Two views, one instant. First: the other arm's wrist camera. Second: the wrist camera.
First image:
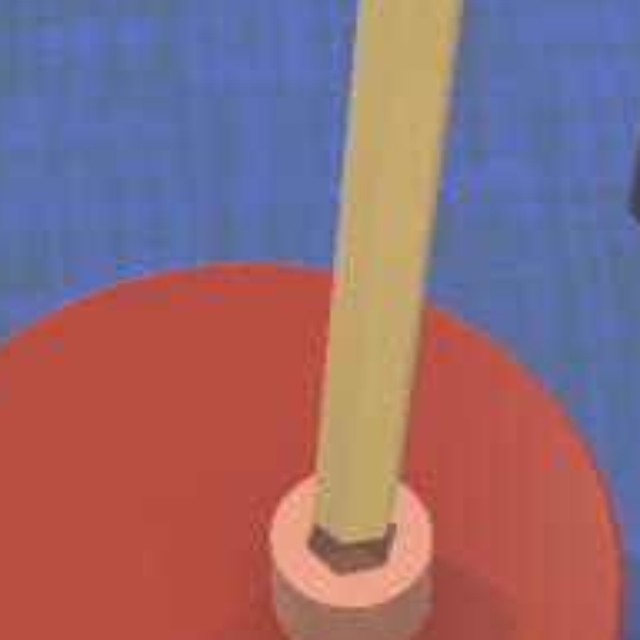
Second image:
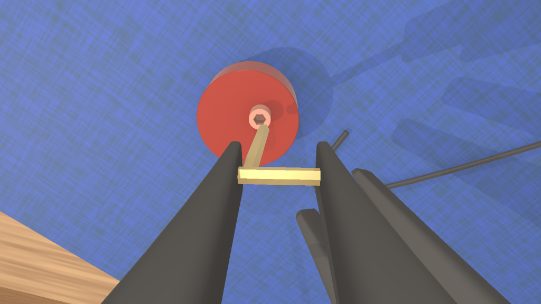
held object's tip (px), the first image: (353, 514)
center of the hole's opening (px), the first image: (351, 536)
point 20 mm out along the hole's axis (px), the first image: (352, 346)
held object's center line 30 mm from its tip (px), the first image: (396, 129)
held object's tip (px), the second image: (263, 129)
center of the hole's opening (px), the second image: (259, 119)
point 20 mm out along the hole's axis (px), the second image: (257, 135)
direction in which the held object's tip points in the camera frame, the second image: [0.06, -0.28, 0.96]
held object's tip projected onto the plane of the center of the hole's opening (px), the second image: (264, 123)
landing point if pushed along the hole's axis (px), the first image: (352, 577)
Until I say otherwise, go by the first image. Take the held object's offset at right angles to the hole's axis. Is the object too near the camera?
Yes
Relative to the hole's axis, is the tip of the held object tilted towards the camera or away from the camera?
towards
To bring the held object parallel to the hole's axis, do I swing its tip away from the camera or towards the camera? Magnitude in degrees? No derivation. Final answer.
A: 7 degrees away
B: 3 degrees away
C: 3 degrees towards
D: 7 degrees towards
A
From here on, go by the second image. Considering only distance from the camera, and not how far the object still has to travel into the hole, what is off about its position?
It is too far from the camera
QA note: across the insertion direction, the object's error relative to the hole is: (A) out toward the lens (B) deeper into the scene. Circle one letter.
B
